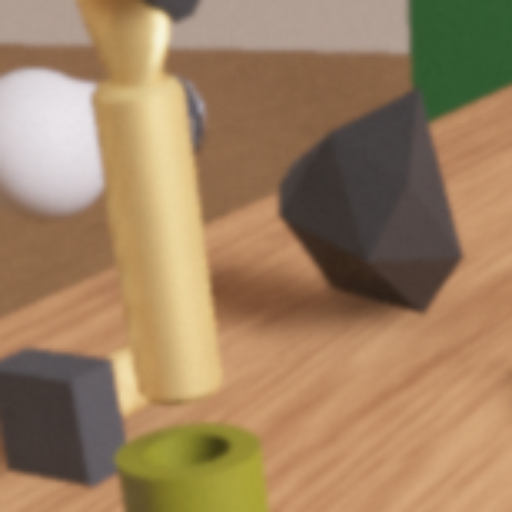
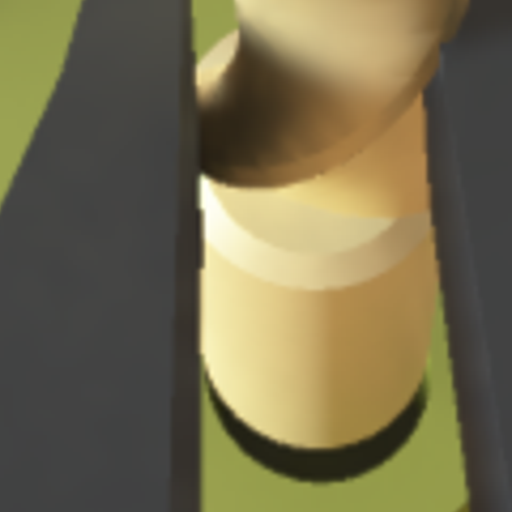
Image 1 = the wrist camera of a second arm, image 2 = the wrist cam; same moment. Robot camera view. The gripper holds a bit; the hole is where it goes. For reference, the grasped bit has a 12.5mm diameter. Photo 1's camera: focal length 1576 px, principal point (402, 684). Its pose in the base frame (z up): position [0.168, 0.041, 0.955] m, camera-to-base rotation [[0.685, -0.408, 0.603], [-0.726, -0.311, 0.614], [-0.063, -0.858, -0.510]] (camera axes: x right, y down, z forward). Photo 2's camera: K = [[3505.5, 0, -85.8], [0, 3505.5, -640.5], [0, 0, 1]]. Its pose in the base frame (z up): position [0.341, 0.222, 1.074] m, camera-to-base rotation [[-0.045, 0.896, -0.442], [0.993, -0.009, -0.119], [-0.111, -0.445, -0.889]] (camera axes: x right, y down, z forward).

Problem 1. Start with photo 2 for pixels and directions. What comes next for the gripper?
It's lined up and straight, so guide it straight in.
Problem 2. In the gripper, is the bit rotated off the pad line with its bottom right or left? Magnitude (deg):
0 degrees
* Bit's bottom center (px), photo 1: (180, 393)
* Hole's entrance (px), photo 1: (188, 450)
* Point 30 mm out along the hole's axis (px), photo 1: (159, 250)
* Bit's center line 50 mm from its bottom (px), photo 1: (126, 29)
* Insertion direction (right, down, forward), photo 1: [0.06, 0.86, 0.51]
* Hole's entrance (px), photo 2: (317, 366)
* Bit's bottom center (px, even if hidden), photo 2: (314, 334)
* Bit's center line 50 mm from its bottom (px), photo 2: (311, 102)
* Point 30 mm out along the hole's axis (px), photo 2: (312, 253)
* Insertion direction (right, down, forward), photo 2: [0.11, 0.44, 0.89]
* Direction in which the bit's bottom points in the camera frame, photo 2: [0.10, 0.44, 0.89]
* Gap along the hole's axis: 9.0 mm
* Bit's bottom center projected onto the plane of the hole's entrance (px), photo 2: (316, 365)
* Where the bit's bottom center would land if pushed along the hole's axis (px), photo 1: (188, 450)
